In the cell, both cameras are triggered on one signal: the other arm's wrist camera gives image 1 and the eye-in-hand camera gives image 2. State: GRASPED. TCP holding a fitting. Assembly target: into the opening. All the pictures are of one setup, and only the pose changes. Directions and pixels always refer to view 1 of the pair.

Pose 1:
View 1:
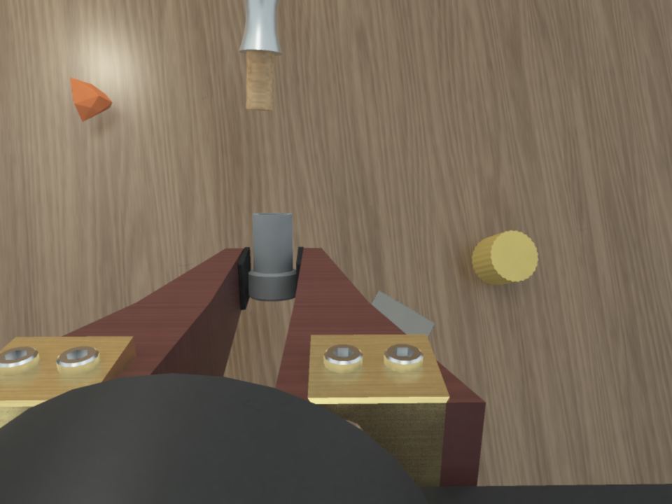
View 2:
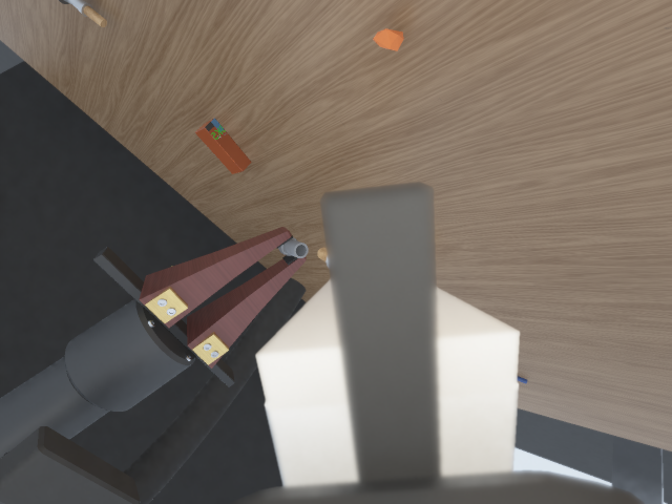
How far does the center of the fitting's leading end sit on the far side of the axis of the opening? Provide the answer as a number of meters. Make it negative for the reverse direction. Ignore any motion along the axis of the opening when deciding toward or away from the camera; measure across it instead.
0.002
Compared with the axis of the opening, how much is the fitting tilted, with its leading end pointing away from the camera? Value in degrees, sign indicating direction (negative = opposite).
5
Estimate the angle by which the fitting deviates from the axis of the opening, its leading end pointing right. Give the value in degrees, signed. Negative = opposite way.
-2
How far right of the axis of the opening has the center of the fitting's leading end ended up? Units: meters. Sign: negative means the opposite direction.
-0.003
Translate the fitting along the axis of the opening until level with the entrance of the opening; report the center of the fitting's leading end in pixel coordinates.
(261, 213)

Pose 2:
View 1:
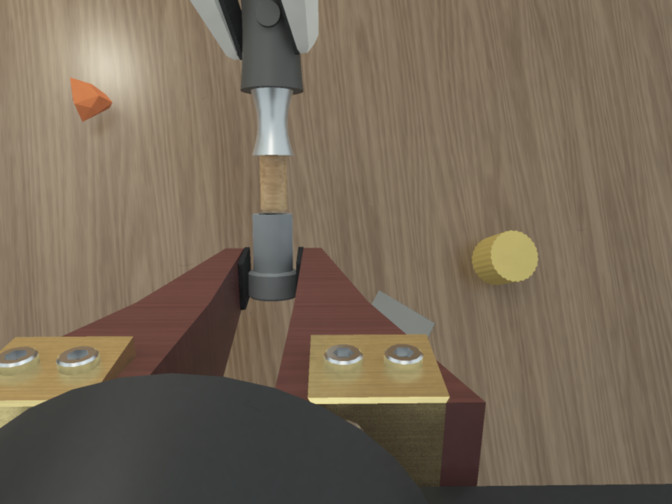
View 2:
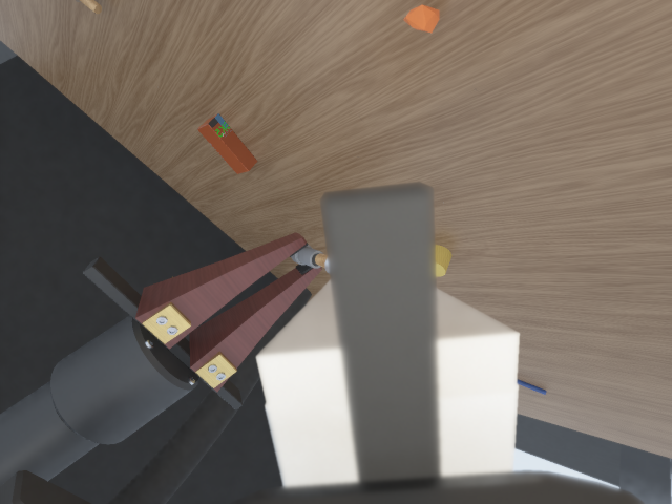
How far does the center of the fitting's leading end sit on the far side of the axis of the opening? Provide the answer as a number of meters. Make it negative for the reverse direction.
0.001
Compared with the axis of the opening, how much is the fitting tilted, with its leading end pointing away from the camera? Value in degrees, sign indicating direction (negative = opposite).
0
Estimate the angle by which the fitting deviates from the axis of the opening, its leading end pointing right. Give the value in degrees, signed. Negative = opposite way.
0
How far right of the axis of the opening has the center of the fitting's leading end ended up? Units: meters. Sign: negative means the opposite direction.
0.000
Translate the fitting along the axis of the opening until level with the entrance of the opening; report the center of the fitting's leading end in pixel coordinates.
(274, 213)

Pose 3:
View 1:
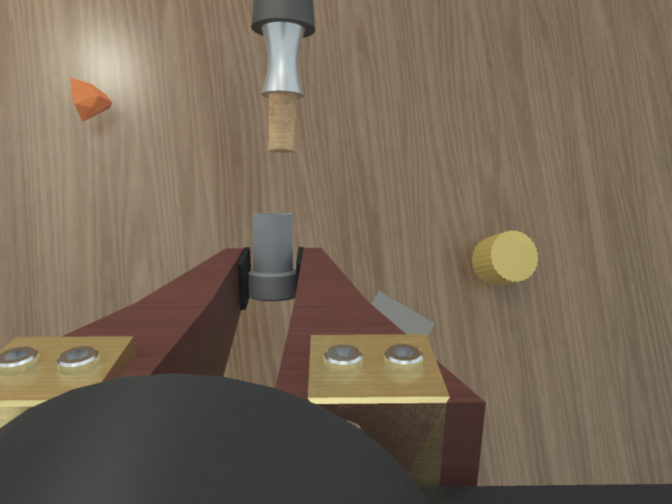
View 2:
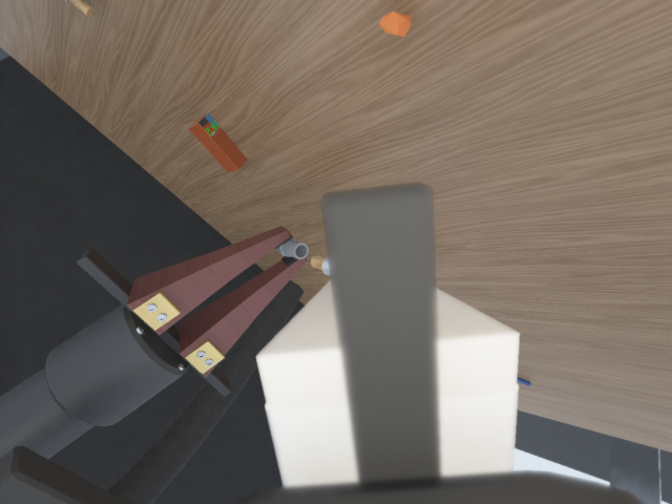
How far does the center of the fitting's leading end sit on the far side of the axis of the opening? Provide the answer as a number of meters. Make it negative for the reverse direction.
-0.002
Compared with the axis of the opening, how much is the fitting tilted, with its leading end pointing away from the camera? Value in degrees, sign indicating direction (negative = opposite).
-3
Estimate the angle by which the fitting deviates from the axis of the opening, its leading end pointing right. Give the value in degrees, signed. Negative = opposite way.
-2
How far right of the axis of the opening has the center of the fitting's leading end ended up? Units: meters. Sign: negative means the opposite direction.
0.003
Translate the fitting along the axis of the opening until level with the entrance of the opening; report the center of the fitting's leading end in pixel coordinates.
(282, 214)
